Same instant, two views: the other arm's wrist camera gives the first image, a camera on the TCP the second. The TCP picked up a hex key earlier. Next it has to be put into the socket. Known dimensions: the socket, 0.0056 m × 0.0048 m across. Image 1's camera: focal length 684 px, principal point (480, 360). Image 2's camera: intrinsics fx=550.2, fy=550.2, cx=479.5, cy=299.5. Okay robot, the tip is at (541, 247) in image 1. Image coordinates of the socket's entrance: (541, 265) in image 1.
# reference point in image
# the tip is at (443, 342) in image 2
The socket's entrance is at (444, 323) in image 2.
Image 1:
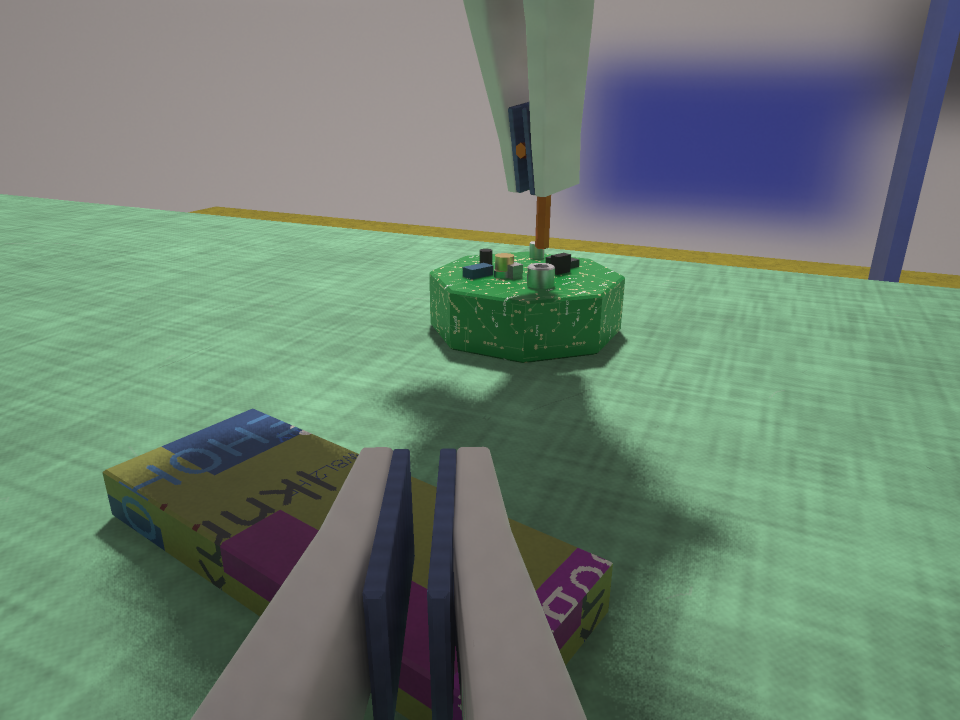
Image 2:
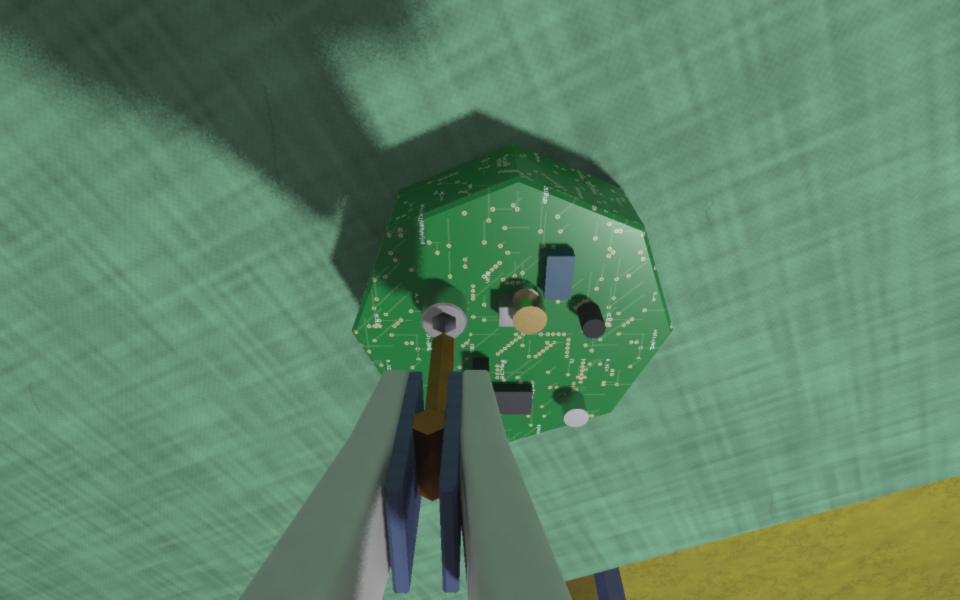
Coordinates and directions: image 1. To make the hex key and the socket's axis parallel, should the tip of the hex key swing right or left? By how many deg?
0°
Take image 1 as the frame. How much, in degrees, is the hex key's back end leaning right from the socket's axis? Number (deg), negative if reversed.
0
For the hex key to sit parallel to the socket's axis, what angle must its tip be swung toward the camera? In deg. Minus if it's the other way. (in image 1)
0
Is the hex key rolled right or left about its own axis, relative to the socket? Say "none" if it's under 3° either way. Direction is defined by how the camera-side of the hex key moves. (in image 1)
none
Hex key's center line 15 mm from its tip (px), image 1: (543, 203)
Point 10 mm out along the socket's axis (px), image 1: (542, 237)
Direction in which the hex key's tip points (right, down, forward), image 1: [-0.01, 0.93, 0.37]
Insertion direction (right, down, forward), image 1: [-0.01, 0.93, 0.38]
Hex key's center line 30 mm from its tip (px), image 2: (433, 463)
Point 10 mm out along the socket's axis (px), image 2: (441, 353)
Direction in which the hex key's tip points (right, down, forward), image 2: [-0.01, -0.55, 0.84]
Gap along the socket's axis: 6 mm
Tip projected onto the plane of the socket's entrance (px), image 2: (445, 323)
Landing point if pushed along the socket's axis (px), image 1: (541, 265)
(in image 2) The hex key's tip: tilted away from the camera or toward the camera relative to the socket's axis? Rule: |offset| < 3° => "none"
none
